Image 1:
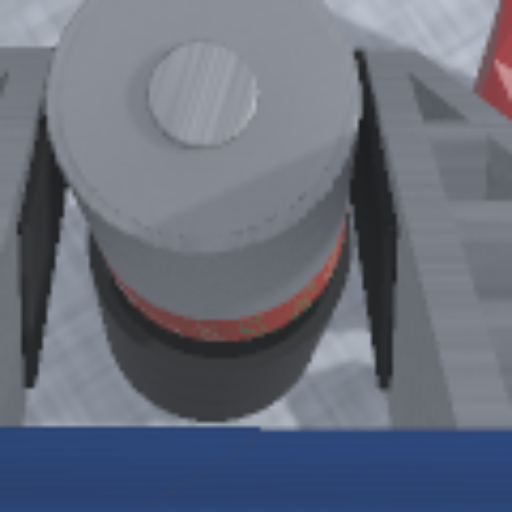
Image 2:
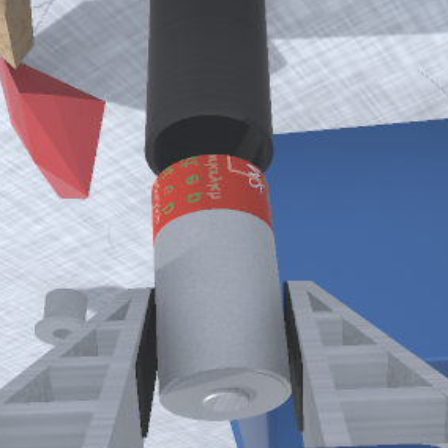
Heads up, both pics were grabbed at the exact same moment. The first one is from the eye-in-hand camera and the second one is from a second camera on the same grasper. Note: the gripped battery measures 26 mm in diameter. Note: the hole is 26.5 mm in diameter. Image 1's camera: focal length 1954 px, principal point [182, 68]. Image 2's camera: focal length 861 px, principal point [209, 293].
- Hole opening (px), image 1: [220, 240]
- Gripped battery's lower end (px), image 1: [222, 220]
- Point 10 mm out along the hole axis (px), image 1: [221, 222]
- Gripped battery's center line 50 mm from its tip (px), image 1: [202, 96]
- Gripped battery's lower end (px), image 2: [209, 190]
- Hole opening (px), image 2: [209, 153]
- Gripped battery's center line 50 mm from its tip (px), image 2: [225, 396]
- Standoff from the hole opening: 10.3 mm
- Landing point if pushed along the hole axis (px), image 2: [209, 154]
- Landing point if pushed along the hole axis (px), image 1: [220, 239]
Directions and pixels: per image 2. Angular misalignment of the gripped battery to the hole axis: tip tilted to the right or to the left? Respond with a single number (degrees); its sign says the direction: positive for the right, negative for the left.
-3
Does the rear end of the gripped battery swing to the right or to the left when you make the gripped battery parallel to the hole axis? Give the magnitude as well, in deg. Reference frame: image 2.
Left, 3 degrees
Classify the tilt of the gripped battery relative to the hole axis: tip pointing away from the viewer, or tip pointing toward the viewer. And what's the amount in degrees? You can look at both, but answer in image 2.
0 degrees
